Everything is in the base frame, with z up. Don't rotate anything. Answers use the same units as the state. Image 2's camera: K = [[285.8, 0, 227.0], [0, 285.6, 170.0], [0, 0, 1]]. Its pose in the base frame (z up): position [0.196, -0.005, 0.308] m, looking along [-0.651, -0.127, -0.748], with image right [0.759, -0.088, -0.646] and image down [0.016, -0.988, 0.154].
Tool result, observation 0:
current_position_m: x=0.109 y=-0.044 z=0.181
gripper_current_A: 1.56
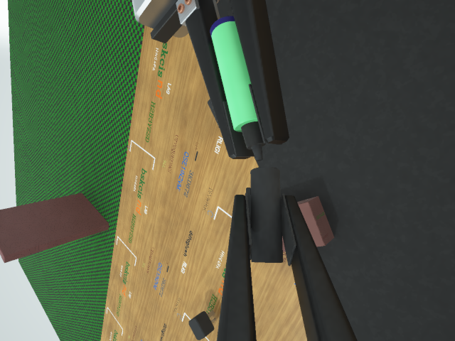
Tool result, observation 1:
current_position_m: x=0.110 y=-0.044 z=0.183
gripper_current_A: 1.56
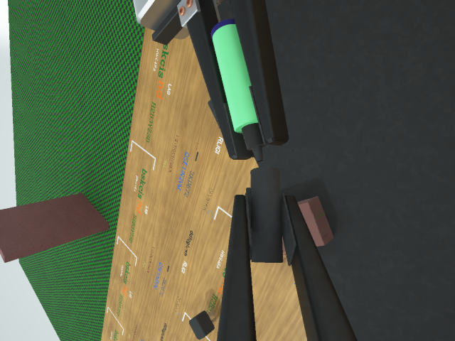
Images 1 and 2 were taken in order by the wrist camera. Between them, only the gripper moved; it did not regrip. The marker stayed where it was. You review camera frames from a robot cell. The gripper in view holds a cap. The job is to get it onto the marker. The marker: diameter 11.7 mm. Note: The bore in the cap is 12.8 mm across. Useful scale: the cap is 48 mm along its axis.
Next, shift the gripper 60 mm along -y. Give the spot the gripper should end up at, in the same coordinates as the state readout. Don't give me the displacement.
x=0.110 y=-0.104 z=0.183
